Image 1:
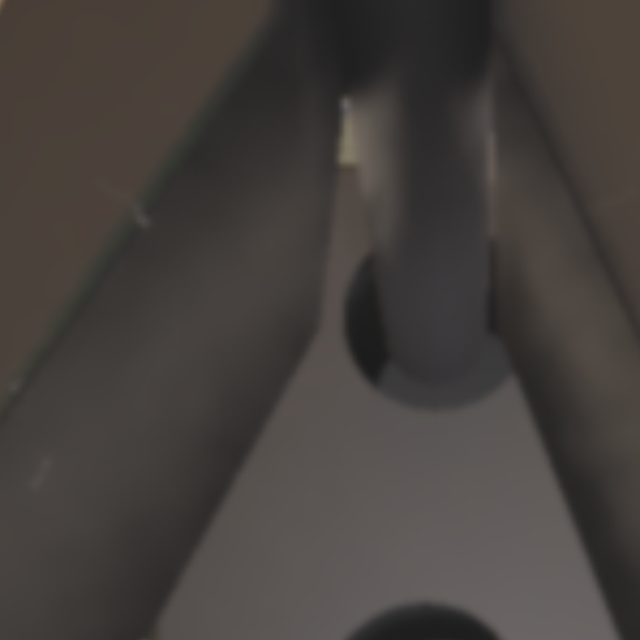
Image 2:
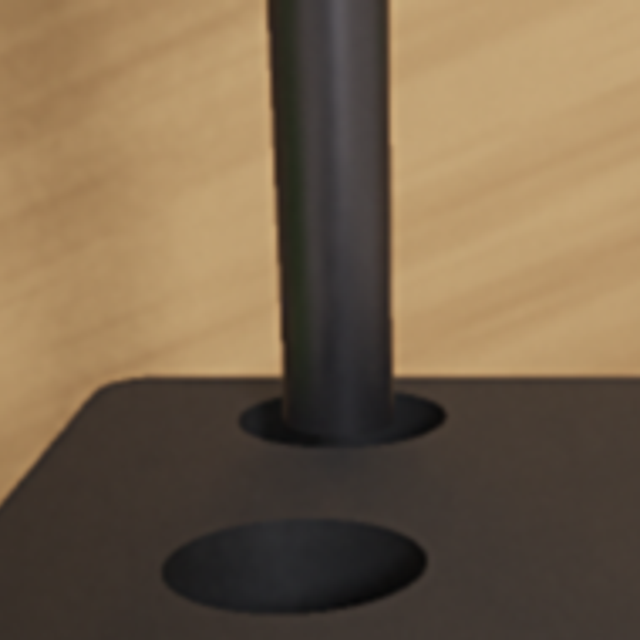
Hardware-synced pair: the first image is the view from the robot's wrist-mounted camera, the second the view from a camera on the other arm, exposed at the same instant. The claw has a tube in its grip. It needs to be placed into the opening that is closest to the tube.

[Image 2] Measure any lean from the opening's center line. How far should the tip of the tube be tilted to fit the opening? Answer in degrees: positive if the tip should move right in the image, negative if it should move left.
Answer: +2°
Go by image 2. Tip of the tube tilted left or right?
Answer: Left
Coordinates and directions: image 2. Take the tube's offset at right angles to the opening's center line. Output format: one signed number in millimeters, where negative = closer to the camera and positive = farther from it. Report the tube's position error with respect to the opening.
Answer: -1.4
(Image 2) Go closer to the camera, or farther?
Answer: Farther.
